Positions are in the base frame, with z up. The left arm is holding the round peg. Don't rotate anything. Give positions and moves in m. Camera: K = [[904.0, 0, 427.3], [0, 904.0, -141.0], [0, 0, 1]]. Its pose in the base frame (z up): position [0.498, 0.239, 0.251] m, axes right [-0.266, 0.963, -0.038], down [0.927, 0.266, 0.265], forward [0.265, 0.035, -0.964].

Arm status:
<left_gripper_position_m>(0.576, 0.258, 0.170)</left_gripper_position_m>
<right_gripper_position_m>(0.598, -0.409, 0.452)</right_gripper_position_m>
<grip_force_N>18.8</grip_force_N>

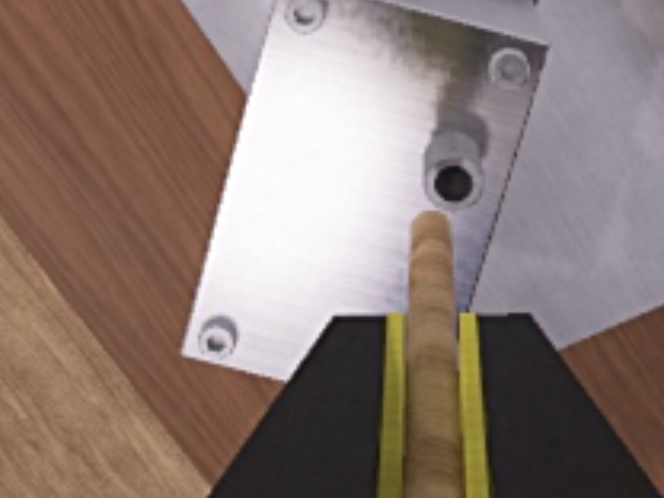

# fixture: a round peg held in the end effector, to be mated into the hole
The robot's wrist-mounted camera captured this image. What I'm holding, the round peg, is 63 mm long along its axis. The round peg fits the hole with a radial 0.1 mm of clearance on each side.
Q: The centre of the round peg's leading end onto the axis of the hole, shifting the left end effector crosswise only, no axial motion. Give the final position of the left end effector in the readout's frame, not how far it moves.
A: (0.574, 0.261, 0.170)
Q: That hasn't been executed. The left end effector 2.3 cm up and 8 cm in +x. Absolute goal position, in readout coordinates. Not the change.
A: (0.656, 0.258, 0.193)
